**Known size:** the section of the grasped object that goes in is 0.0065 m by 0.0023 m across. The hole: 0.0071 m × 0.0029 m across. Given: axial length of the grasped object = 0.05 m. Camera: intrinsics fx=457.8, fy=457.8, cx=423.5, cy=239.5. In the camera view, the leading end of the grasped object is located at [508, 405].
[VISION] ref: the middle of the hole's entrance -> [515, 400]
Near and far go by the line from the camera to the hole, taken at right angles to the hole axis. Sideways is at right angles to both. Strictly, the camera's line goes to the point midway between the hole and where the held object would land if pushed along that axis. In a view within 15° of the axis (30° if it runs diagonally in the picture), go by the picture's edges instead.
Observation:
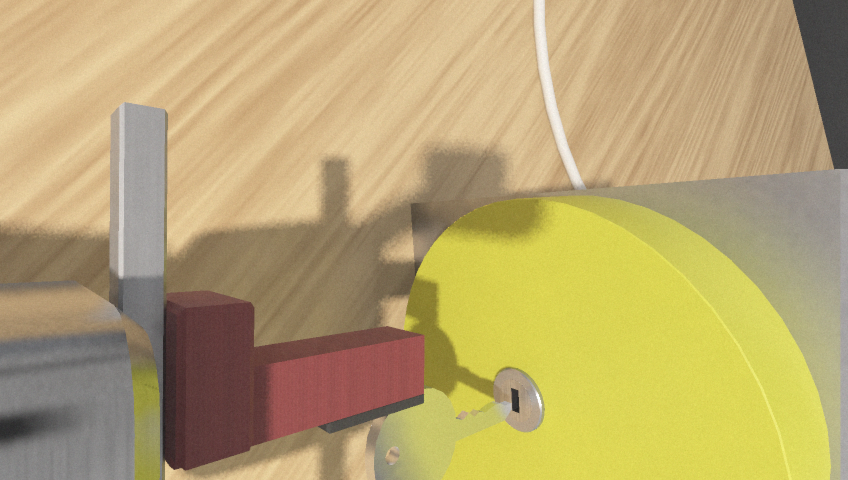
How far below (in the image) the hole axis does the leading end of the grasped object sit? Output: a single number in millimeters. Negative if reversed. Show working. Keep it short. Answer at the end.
Tip at [508, 405], hole at [515, 400]
Gap along the axis ≈ 4.0 mm
Pushed straight in, it lands at [517, 401]
Its miss has a component of 1.4 px down in the image
Scale that way ≈ 3.63 px/mm
Offset = 1.4 / 3.63 = 0.4 mm
=> 0.4
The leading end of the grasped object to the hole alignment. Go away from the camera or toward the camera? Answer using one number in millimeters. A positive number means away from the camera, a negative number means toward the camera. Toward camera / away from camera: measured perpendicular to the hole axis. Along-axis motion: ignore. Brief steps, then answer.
Tip at [508, 405], hole at [515, 400]
Gap along the axis ≈ 4.0 mm
Pushed straight in, it lands at [517, 401]
Its miss has a component of 1.5 px toward the camera
Scale that way ≈ 2.28 px/mm
Offset = 1.5 / 2.28 = 0.7 mm
=> 0.7
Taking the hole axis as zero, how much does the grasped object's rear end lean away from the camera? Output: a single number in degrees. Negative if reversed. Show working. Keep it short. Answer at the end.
If it were straight, the grasped object would be seen about 48° from end-on
It's seen about 41° from end-on
Its rear end leans 48 - 41 = 7° toward the camera, so its tip points away from the camera
=> -7
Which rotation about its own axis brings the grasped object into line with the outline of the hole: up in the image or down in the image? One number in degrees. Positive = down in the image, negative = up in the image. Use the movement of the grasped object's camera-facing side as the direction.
0
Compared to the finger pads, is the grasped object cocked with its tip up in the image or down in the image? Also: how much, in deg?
0°
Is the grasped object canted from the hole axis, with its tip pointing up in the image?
no
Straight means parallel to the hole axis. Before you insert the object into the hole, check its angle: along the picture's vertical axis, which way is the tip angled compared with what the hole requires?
Down
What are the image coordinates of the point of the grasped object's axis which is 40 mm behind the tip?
[403, 447]
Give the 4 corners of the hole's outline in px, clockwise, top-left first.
[511, 387], [518, 390], [519, 413], [512, 410]
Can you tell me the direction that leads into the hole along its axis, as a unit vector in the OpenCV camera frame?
[0.79, -0.09, 0.60]
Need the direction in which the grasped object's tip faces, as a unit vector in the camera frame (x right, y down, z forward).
[0.73, 0.00, 0.68]
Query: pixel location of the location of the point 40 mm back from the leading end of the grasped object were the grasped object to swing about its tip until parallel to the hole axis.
[393, 457]
